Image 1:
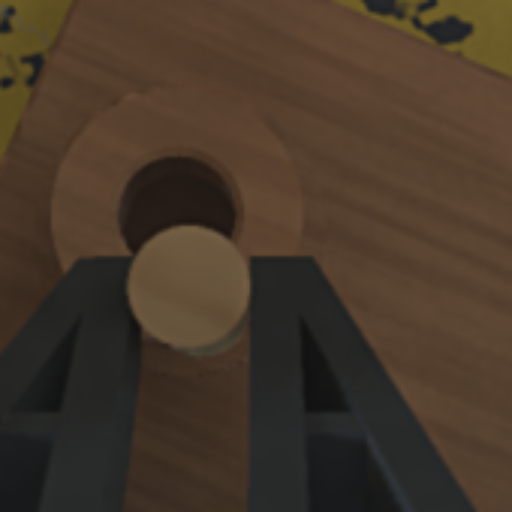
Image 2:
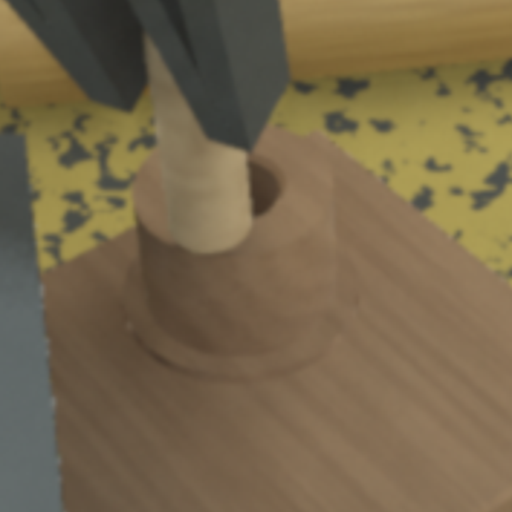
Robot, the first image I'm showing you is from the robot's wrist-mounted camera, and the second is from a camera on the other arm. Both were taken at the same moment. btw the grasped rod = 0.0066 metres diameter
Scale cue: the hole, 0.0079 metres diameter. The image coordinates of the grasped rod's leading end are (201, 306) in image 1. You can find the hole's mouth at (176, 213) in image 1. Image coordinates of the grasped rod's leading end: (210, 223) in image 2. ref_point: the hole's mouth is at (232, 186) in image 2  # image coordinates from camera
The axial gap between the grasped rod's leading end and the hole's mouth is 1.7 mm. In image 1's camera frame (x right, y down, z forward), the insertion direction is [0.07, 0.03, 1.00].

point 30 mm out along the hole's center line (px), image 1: (160, 161)
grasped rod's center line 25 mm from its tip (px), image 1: (190, 289)
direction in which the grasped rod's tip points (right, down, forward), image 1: [0.08, 0.01, 1.00]
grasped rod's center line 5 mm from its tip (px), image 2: (205, 178)
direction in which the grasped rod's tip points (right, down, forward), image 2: [0.07, 0.72, 0.70]
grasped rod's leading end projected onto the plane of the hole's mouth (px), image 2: (211, 239)
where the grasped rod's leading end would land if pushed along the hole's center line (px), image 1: (202, 307)
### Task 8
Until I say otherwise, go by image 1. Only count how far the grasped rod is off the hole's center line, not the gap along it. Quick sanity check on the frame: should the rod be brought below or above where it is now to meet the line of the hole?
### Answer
Above
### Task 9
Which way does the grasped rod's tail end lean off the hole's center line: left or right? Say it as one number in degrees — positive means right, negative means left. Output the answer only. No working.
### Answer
0
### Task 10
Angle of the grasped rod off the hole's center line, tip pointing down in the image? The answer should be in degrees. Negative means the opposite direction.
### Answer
-1
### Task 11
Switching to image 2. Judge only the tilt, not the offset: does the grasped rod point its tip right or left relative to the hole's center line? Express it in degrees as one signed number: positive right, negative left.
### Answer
+1
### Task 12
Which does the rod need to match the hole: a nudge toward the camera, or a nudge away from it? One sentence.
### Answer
It needs a nudge away from the camera.
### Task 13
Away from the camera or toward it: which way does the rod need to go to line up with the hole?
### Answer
away
